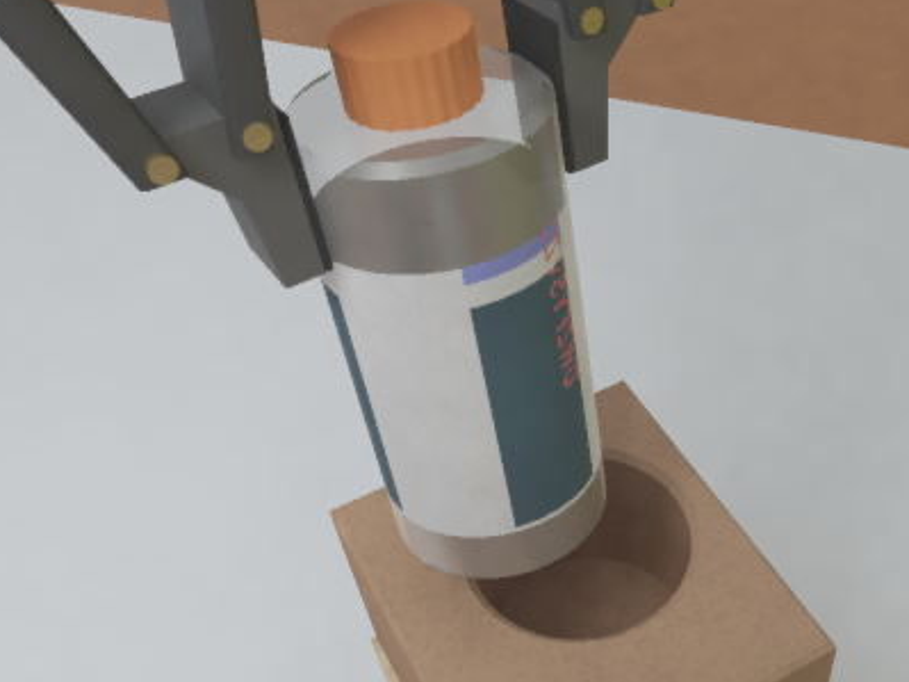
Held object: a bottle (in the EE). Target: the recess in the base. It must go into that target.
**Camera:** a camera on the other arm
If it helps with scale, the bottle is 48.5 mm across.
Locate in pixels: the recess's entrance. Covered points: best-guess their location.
(580, 538)

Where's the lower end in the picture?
(503, 505)

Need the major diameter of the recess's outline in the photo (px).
223

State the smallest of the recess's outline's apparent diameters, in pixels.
181

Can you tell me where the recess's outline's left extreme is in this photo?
(469, 554)

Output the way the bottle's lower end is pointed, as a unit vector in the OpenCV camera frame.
[0.07, 0.71, 0.70]

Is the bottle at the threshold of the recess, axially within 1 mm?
No

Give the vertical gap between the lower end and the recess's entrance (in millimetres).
10.4

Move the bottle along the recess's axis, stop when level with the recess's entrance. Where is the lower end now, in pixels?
(507, 531)

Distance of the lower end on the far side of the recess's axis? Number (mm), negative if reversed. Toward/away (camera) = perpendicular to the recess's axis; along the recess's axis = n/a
5.0

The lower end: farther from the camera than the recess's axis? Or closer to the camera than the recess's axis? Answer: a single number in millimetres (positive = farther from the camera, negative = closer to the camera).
5.0

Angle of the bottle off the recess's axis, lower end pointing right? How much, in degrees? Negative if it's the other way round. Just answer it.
1.8

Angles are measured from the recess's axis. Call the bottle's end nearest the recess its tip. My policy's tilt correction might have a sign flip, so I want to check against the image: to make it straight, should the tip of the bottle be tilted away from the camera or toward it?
The tip should be tilted away from the camera.

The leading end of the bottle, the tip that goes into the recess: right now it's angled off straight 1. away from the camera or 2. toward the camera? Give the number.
2

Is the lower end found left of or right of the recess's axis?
Left

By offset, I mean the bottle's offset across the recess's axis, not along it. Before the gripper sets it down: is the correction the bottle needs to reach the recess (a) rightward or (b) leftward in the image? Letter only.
a
